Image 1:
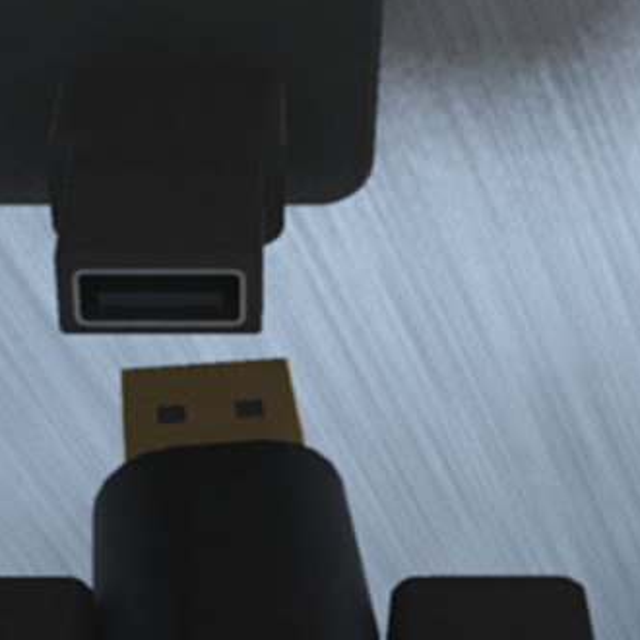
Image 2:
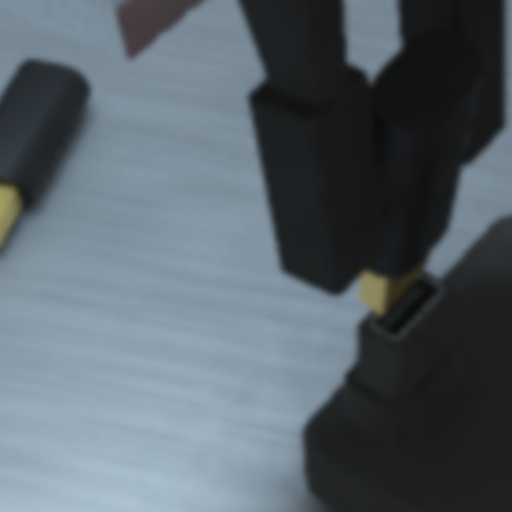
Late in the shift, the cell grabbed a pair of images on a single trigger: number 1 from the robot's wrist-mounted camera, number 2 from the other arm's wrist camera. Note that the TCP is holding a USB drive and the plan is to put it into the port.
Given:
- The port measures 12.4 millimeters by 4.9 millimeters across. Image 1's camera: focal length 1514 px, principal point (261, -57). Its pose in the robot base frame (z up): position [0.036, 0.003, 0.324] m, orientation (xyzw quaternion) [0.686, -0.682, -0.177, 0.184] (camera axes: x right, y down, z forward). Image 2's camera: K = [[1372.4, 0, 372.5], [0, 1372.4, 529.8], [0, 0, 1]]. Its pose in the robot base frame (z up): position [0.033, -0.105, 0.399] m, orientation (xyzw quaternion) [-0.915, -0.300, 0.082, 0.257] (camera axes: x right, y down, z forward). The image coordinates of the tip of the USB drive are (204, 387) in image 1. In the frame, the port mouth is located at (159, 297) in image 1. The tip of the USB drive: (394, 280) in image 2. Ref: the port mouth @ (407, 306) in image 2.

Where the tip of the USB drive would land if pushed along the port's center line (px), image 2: (393, 321)

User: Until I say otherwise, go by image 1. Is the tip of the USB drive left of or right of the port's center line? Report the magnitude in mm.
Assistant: Right, 3.7 mm

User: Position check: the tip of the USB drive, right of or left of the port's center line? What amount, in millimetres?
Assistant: Right, 3.7 mm
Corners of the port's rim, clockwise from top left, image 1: (77, 273), (240, 273), (240, 321), (80, 321)

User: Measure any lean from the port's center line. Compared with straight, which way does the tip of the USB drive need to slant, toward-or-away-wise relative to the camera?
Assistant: Toward the camera

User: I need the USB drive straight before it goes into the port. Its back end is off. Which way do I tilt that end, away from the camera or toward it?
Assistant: Away from the camera.
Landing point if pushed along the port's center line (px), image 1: (207, 297)

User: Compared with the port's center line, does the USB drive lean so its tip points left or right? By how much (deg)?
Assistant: Left, 5°
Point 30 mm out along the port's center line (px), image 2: (412, 159)
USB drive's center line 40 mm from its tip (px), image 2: (422, 104)
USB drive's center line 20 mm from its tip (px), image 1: (230, 595)
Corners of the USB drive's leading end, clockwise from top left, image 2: (405, 244), (430, 261), (382, 316), (357, 299)

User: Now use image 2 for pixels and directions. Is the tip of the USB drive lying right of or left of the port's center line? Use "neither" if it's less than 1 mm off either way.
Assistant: Left

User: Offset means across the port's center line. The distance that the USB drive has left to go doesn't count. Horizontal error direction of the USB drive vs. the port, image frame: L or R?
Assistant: L

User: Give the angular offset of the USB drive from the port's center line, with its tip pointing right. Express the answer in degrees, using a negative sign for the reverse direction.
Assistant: -4

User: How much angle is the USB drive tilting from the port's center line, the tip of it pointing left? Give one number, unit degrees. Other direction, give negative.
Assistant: 4
